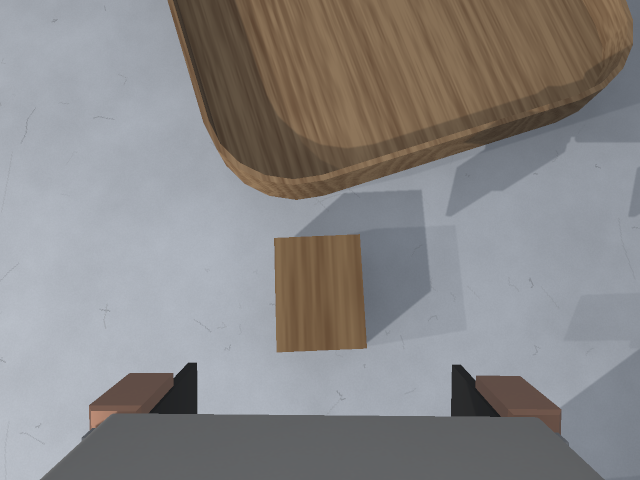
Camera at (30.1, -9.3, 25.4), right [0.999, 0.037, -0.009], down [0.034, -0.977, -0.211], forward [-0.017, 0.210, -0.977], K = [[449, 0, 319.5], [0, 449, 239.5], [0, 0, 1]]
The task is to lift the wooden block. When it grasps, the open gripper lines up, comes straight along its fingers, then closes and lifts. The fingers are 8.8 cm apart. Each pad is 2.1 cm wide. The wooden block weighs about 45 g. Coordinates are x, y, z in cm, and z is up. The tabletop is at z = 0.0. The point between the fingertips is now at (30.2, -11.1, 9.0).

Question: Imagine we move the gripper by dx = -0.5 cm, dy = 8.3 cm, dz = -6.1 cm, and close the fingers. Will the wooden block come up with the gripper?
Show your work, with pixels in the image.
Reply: Open fingertips: (236, 209) and (405, 210)
Their height above the table: 2.9 cm
Way in: clear.
Between the pads: nothing. They close 0.2 cm to the side of it.
Answer: No
